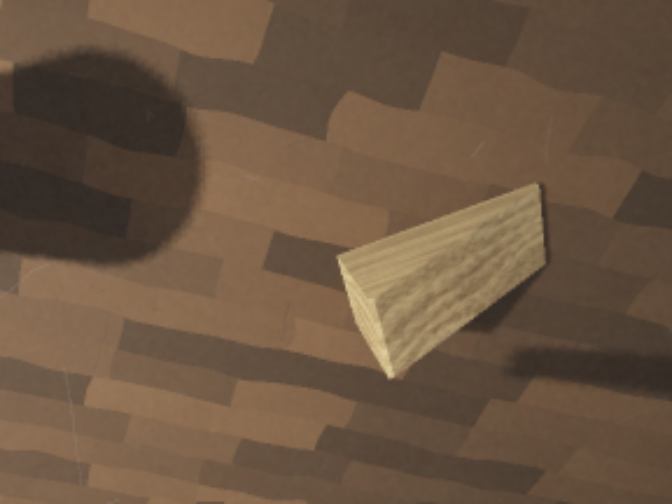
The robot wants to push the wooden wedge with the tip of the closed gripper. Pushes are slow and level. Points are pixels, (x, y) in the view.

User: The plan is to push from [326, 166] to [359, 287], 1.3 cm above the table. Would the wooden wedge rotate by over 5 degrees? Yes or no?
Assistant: Yes
